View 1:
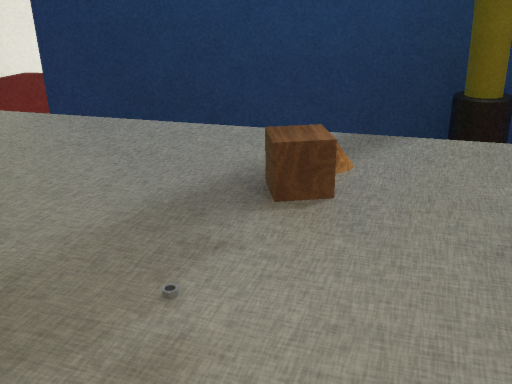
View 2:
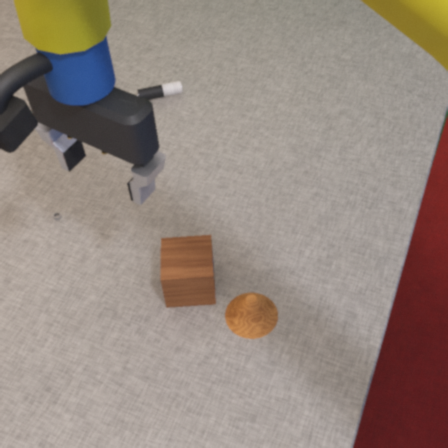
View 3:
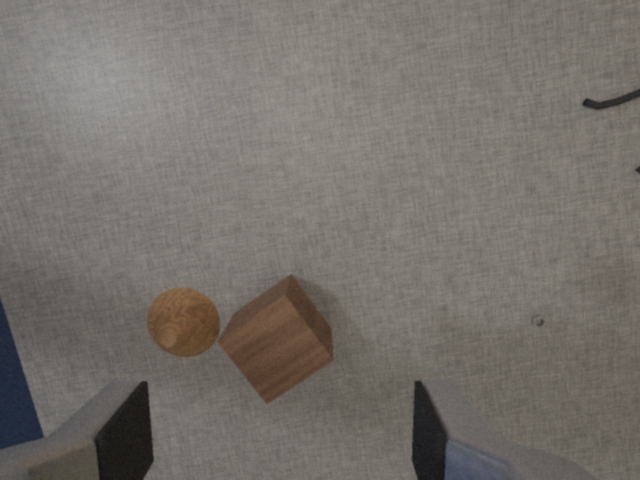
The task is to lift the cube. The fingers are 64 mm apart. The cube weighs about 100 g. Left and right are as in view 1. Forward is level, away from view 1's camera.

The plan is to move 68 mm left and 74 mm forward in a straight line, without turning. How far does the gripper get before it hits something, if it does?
All the way
